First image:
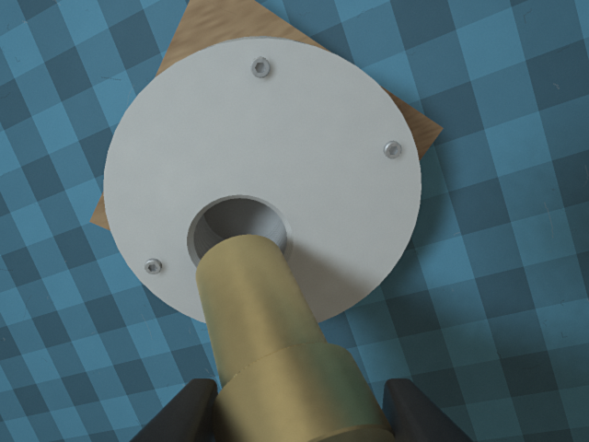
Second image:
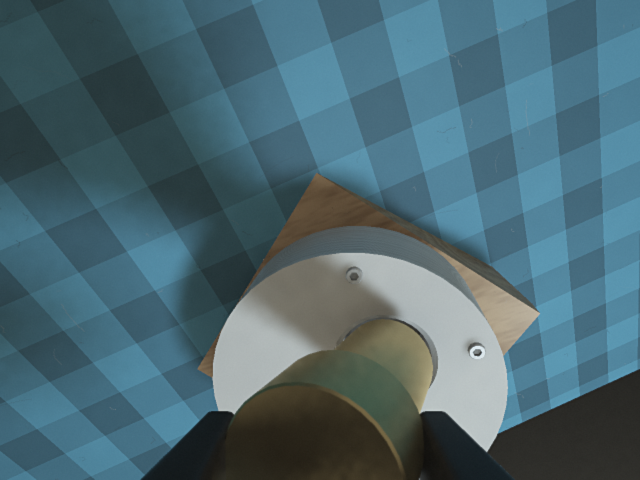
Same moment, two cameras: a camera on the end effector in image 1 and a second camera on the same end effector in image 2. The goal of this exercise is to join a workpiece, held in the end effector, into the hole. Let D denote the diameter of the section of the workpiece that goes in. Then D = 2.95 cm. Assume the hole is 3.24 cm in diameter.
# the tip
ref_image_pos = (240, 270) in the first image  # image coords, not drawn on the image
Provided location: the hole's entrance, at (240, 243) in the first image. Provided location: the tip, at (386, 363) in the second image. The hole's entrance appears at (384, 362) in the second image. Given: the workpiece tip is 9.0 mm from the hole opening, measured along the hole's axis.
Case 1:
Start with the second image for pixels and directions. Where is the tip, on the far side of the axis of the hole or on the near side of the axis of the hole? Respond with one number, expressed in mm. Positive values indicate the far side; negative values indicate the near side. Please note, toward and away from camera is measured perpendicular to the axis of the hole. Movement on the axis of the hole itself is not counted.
-5.0

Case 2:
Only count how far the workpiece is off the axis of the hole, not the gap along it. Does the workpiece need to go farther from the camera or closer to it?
Farther from the camera, by 5.0 mm.

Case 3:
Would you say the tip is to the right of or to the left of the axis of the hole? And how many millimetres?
Right, 0.6 mm

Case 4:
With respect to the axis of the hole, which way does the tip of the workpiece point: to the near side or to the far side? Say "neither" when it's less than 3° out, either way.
Far side

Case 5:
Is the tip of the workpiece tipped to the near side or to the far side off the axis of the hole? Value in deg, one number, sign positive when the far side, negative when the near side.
13

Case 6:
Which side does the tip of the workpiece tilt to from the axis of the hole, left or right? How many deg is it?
Right, 14°

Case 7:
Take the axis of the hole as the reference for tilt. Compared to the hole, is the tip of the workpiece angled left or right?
Right.

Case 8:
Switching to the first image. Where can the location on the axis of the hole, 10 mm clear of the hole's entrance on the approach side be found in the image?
(240, 258)

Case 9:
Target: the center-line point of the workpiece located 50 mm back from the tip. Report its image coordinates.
(292, 408)

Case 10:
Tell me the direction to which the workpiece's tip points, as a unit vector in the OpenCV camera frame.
[-0.35, -0.57, 0.75]

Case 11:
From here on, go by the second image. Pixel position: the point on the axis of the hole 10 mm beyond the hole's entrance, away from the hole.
(385, 379)

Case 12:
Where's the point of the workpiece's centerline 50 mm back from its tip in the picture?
(336, 439)

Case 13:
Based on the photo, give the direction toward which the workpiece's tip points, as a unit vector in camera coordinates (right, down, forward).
[0.35, -0.06, 0.93]

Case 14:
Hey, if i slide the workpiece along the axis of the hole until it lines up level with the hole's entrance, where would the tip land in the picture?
(385, 349)

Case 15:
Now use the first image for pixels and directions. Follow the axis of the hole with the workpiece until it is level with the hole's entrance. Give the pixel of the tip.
(241, 256)
